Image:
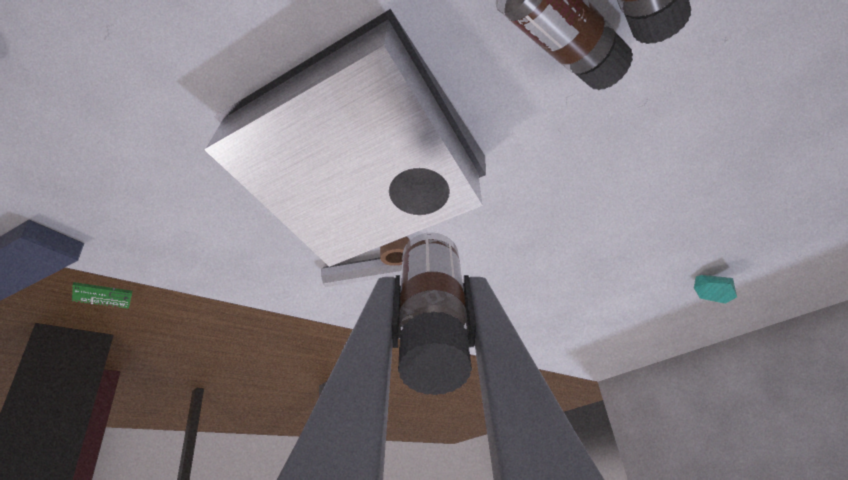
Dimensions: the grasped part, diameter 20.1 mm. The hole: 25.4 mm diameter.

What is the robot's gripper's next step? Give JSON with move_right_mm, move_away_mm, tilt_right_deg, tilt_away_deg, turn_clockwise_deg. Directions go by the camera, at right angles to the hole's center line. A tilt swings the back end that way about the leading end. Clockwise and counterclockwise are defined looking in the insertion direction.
{"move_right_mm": -4.6, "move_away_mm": -0.2, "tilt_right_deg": -1, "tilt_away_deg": 14, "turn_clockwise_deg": 0}

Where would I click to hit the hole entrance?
[419, 192]

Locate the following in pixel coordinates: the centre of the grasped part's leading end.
[430, 253]

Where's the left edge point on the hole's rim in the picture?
[388, 192]

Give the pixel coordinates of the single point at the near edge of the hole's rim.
[419, 167]

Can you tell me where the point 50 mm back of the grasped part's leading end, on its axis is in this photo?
[434, 354]

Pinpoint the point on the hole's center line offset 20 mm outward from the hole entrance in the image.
[418, 226]

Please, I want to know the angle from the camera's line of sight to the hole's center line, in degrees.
40 degrees

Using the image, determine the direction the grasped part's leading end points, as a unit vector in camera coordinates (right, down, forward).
[0.00, -0.52, 0.85]

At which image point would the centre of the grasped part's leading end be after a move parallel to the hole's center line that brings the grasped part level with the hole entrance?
[430, 193]

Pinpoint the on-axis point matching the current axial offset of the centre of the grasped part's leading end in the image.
[417, 253]

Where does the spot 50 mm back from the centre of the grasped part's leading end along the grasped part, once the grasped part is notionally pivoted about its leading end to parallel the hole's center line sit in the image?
[431, 382]
